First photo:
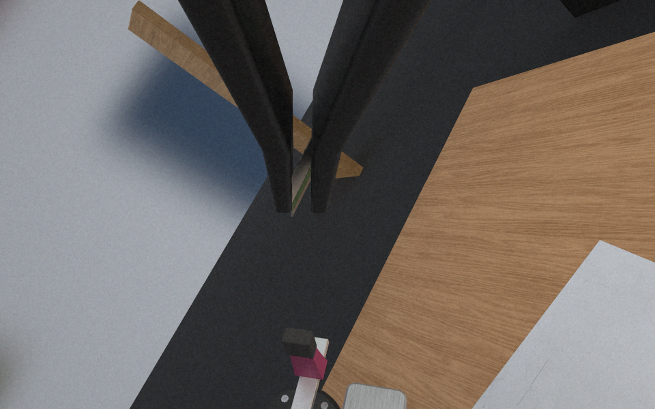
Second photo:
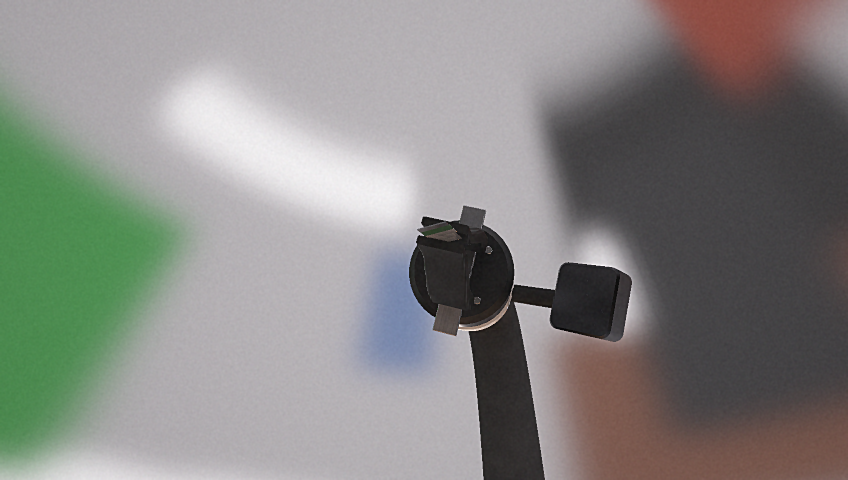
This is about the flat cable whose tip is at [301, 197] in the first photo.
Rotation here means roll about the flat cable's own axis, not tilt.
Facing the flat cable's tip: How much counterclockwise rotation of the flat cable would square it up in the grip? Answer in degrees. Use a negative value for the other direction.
-24

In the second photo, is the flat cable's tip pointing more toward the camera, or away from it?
toward

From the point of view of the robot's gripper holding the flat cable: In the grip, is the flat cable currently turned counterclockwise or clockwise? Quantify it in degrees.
clockwise, 24°

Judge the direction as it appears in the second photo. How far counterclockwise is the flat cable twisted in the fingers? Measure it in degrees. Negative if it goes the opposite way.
24

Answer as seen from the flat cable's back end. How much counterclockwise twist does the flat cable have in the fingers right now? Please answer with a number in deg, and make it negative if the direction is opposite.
-24
